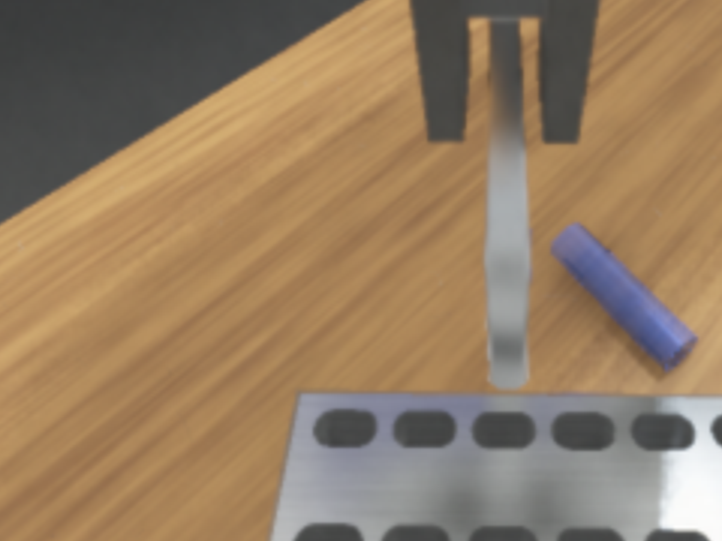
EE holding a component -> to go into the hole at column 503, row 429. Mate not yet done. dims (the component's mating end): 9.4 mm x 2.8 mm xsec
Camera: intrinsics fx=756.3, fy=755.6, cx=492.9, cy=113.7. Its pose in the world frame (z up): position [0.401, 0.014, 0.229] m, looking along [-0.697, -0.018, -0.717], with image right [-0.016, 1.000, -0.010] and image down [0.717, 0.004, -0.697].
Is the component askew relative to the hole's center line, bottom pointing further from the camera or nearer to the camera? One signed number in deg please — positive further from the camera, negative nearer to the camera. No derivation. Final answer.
0
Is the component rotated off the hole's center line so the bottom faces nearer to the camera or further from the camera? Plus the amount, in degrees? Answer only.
0°
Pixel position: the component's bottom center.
(508, 385)
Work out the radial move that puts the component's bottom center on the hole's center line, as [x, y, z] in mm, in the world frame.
[10.8, -1.0, 0.0]
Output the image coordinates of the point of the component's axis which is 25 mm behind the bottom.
(507, 336)
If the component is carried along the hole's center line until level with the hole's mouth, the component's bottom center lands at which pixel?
(508, 386)
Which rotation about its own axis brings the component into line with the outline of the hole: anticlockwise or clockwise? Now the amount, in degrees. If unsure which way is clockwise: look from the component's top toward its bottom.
0°
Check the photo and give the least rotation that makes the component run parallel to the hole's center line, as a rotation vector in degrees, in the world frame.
[0, 0, 0]
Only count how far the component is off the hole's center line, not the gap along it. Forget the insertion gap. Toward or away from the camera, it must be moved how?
Toward the camera
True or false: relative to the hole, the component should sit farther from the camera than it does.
False
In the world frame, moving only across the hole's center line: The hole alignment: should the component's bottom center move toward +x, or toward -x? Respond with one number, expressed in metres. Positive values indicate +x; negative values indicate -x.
0.011
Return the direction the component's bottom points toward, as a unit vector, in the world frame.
[0.00, 0.01, -1.00]
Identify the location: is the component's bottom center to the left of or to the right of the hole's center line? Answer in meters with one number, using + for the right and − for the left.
0.001
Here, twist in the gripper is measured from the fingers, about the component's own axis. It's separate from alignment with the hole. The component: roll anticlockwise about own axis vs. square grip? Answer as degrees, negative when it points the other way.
0
